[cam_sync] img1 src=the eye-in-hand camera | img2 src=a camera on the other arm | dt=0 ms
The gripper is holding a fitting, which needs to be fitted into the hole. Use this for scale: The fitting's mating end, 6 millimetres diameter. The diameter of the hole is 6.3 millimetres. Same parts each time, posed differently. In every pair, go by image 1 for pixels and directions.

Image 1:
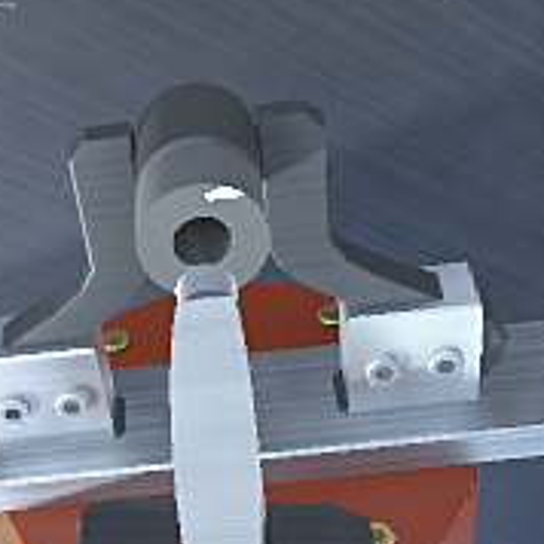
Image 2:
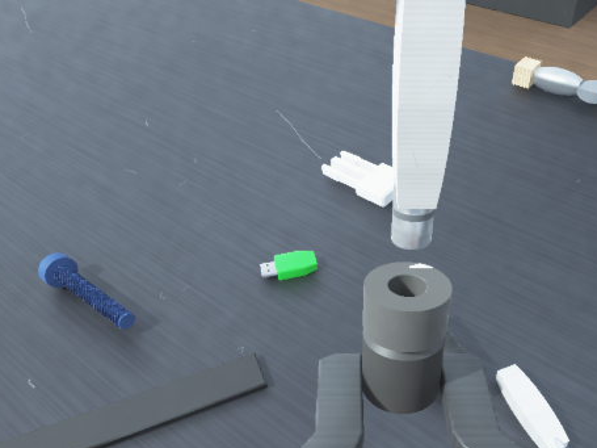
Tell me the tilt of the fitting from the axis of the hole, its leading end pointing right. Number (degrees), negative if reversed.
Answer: 0

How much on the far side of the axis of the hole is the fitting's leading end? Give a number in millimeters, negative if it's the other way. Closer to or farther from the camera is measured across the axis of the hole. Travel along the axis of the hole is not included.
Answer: 0

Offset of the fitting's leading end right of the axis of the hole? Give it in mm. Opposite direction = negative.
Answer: 0

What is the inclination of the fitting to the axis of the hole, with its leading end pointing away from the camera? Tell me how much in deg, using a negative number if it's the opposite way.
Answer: 0

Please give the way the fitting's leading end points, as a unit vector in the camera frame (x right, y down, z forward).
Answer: [0.01, -0.66, 0.75]

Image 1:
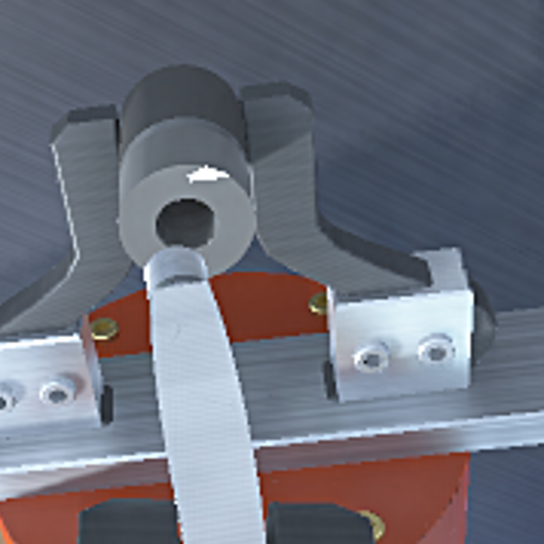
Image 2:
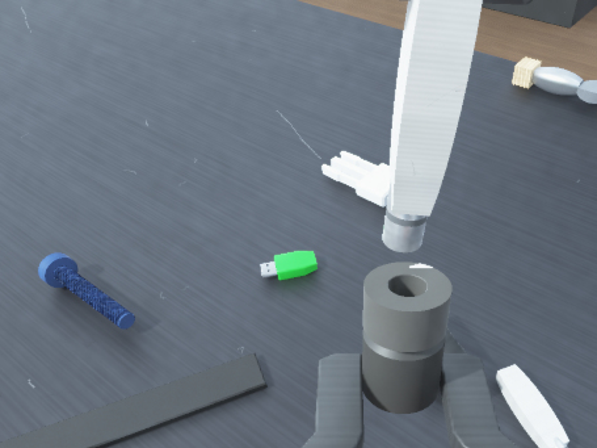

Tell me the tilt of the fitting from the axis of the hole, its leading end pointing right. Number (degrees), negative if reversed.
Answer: -5

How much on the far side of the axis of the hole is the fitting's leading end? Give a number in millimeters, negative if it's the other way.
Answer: 0

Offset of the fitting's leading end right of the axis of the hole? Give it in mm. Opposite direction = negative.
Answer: -1

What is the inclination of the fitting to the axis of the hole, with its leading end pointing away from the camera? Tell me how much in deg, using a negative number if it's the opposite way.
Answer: -5

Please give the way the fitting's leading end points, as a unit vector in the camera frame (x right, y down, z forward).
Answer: [-0.09, -0.71, 0.70]

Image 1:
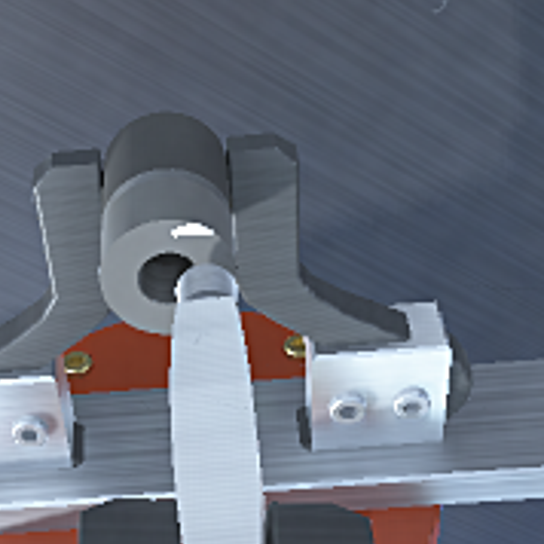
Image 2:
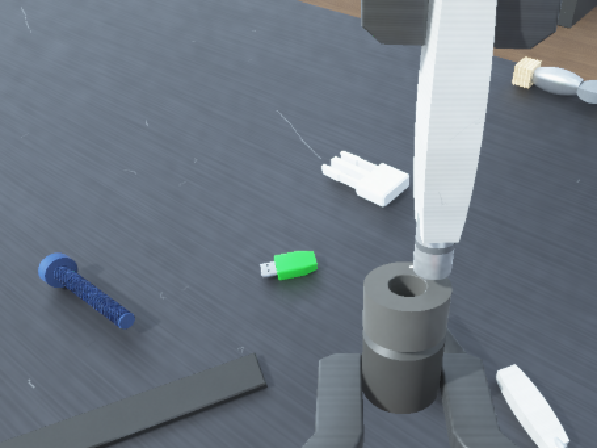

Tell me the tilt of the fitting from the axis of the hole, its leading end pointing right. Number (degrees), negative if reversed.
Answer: 0

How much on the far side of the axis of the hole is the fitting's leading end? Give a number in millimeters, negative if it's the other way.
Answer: 0

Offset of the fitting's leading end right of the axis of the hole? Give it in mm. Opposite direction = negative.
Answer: 4

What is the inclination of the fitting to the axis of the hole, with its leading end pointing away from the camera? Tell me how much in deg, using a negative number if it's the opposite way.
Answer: 0

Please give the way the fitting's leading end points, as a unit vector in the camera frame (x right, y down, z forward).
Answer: [0.01, -0.66, 0.75]

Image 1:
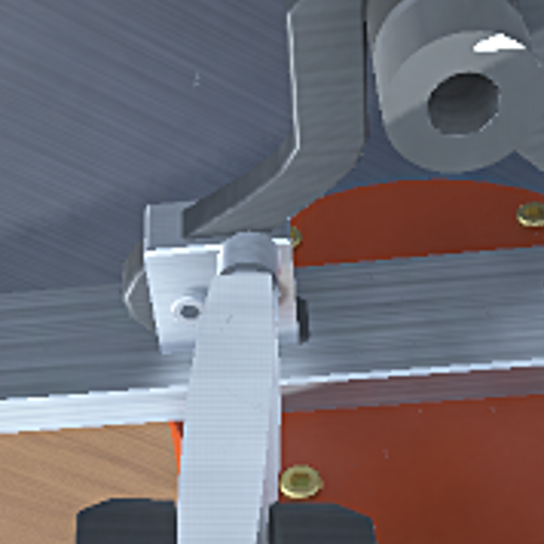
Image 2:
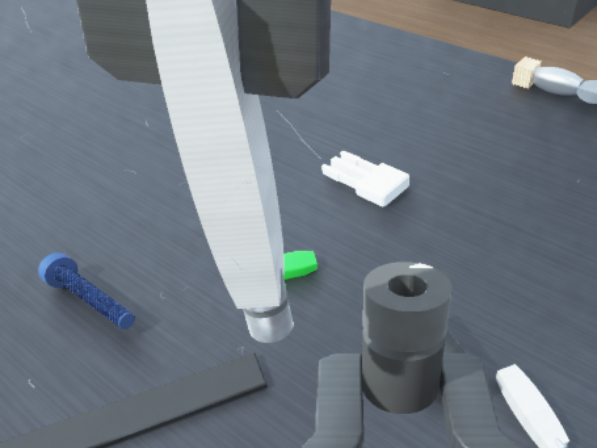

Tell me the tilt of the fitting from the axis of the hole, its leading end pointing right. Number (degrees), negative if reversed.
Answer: 5

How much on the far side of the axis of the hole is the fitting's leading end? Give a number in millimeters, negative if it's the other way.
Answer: 11

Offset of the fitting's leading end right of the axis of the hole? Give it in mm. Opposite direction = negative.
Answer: -21

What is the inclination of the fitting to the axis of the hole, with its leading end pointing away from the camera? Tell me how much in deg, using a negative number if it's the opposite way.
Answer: -4

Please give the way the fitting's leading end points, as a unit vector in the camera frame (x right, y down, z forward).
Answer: [0.12, -0.75, 0.65]

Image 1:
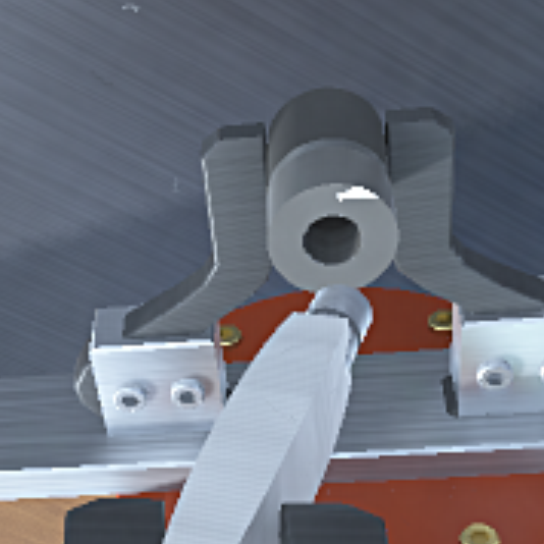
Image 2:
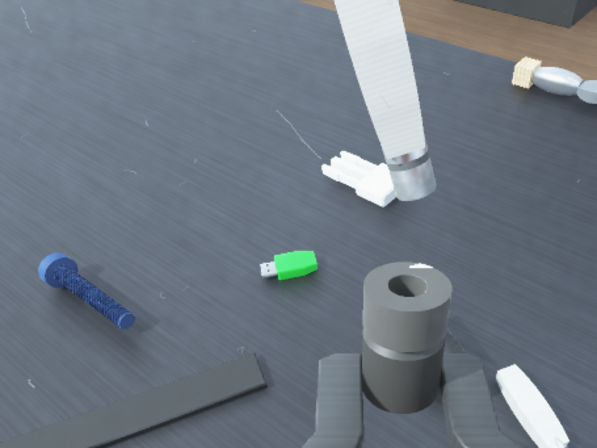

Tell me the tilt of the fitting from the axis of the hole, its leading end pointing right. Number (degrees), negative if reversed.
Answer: 18

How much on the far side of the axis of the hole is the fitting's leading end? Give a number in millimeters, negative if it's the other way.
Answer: -2

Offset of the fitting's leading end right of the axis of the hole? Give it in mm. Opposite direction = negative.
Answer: 1

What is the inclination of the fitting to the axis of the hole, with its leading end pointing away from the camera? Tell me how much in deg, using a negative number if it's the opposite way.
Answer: 4

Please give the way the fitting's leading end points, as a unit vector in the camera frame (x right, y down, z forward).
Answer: [0.39, -0.59, 0.71]

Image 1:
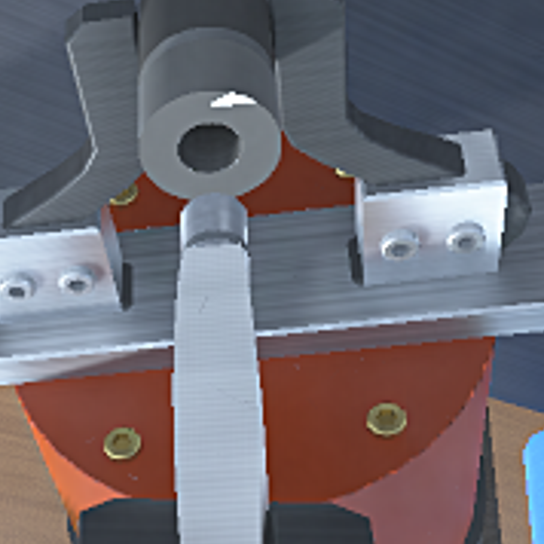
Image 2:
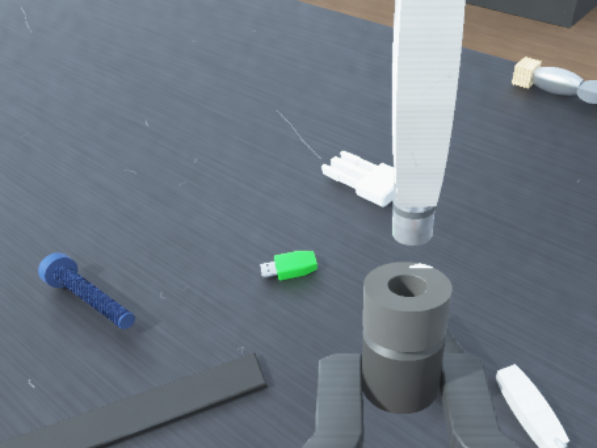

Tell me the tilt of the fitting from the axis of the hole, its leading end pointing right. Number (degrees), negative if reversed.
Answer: 1

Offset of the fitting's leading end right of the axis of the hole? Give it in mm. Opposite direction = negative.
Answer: 0

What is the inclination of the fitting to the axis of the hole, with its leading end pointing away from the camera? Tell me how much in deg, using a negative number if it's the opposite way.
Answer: -5

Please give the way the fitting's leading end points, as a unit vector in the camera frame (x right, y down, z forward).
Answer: [0.01, -0.85, 0.53]
